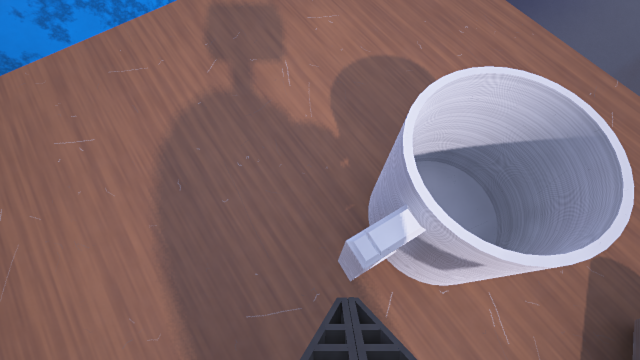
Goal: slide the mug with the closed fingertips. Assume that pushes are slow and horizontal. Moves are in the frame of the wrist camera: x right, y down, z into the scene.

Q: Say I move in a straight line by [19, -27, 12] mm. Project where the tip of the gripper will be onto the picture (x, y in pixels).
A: [392, 228]

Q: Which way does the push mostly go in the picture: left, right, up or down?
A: up

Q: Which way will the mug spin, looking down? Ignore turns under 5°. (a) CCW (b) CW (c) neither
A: b

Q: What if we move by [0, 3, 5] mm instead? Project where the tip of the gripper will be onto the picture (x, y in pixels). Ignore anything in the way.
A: [345, 311]
